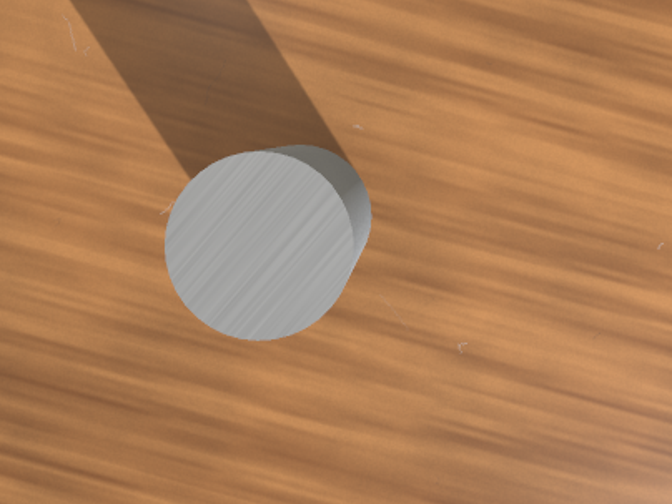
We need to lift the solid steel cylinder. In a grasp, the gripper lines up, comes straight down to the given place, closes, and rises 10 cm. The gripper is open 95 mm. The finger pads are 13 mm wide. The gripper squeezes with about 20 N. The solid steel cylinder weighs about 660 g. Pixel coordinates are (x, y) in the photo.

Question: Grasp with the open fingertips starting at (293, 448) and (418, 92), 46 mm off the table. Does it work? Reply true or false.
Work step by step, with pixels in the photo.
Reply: Way in: clear.
The fingers overlap it by 4 mm from their tips.
They meet a corner or a slope.
That's too steep for friction to hold.
Answer: false
